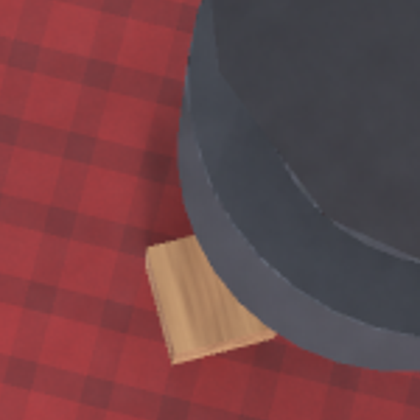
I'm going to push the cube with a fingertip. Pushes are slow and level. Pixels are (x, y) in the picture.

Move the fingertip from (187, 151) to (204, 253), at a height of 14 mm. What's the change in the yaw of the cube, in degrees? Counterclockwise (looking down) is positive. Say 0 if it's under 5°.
0
